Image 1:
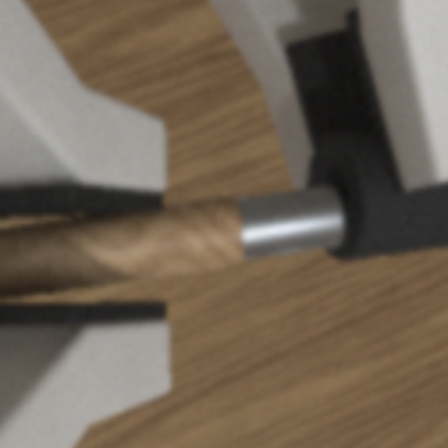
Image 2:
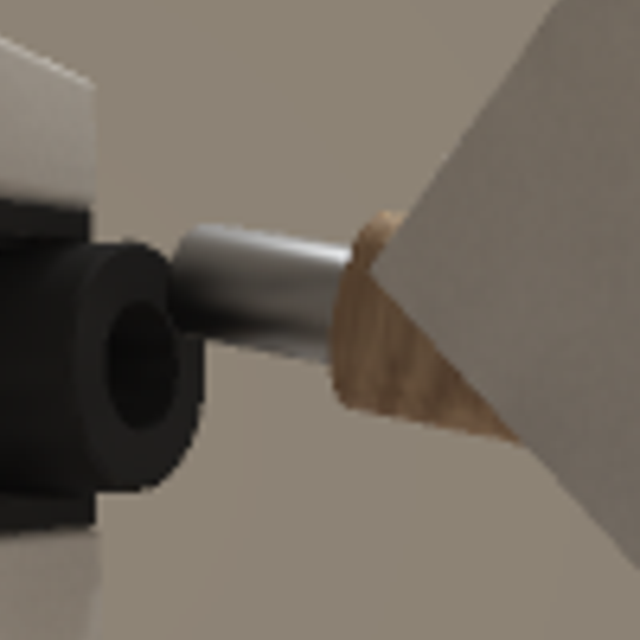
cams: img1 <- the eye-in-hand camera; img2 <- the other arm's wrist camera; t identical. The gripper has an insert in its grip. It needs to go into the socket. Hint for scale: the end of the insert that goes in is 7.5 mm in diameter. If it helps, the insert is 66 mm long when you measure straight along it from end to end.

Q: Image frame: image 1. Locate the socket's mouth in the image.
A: (333, 198)
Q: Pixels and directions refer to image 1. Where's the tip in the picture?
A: (335, 215)
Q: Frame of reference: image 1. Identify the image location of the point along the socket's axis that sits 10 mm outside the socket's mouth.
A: (259, 207)
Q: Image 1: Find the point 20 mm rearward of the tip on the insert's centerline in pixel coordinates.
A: (171, 239)
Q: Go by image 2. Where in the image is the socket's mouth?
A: (142, 366)
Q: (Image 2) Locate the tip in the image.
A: (196, 279)
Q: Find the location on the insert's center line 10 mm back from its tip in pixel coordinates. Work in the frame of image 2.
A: (332, 304)
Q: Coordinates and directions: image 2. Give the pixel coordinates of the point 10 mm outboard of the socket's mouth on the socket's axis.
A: (277, 360)
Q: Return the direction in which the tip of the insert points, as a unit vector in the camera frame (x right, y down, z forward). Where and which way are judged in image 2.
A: [-0.78, -0.19, 0.59]
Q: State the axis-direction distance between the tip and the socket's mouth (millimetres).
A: 2.7
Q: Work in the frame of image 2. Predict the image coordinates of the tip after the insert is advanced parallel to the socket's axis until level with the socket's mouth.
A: (160, 282)
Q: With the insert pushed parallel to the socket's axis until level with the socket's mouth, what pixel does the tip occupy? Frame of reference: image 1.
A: (355, 212)
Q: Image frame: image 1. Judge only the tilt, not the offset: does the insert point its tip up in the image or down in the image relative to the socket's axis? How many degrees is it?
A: 1.1° up
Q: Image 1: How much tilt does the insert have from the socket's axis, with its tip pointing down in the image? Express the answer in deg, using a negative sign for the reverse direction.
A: -1.1
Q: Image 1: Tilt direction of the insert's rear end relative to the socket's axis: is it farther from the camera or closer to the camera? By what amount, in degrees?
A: 11.7° farther
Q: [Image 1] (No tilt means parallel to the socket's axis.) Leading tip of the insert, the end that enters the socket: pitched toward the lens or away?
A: Toward the lens
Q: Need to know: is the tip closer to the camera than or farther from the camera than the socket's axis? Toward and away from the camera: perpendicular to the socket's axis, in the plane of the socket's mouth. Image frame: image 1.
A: closer
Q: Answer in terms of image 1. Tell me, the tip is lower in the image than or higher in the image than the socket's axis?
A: lower
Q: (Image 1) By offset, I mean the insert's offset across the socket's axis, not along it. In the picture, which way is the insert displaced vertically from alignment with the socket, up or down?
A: Down
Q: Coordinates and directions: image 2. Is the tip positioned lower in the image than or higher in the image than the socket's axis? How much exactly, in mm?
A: 5.4 mm higher
